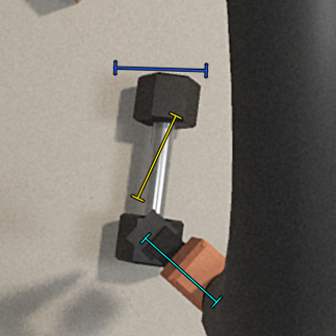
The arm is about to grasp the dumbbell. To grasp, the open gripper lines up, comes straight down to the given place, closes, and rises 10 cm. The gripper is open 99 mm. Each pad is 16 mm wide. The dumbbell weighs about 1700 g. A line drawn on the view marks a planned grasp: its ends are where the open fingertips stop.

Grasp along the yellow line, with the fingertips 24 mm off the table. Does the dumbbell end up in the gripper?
No
